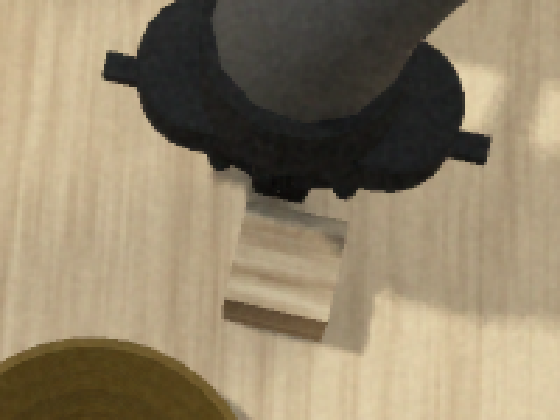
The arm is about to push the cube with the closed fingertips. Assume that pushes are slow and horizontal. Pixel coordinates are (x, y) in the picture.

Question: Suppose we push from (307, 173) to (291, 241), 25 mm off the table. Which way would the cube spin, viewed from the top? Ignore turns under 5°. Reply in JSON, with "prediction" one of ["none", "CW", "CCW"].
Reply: {"prediction": "none"}
